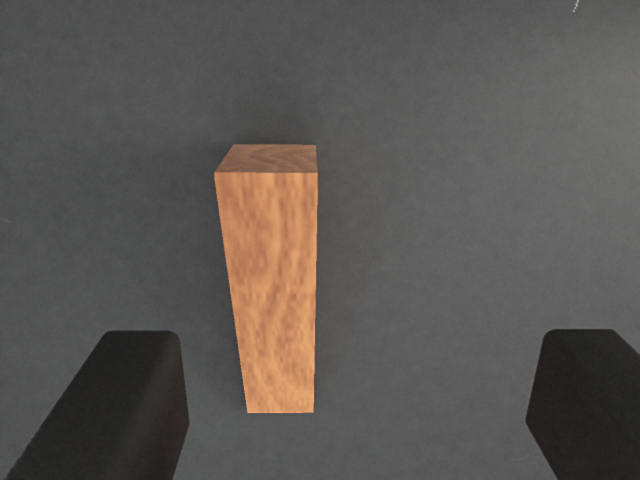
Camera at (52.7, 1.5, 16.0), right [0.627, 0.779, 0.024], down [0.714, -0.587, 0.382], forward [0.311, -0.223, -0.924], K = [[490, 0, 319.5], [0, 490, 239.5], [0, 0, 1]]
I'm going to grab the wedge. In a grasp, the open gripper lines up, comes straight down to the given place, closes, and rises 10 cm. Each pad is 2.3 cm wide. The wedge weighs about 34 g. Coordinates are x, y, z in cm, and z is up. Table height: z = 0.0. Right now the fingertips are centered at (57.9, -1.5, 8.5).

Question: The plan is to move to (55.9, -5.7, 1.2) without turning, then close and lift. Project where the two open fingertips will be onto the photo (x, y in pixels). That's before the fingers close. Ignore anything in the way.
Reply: (101, 266) and (298, 266)

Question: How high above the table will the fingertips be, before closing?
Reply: 1.2 cm

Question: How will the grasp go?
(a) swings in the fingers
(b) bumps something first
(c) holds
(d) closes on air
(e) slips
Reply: b

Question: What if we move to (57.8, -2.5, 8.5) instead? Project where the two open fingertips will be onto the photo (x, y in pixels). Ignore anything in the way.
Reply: (144, 405) and (483, 402)

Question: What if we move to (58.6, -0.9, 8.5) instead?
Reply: (234, 385) and (575, 383)

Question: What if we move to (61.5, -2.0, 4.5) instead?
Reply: (293, 376) and (517, 374)

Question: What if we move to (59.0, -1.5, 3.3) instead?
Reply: (253, 287) and (475, 287)

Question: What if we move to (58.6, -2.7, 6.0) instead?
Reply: (192, 358) and (459, 357)
